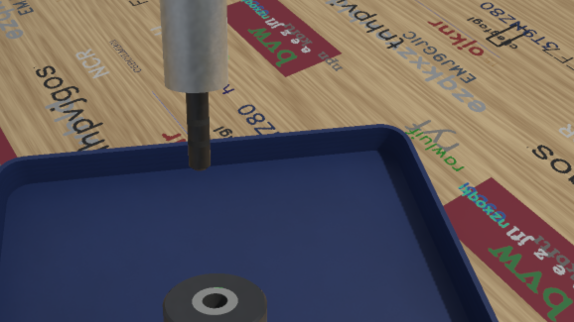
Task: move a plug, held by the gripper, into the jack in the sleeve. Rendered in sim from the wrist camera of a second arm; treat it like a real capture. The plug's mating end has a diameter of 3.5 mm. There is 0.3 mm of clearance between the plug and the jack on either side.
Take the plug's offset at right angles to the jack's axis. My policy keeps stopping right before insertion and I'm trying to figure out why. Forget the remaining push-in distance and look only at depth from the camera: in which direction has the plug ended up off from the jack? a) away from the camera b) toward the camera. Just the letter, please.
a

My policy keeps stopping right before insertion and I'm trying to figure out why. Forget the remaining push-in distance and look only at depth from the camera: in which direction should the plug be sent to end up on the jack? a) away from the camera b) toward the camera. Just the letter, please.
b

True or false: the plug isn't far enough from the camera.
False

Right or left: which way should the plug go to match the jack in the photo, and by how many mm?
Right, 1.8 mm

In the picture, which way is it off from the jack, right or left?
left
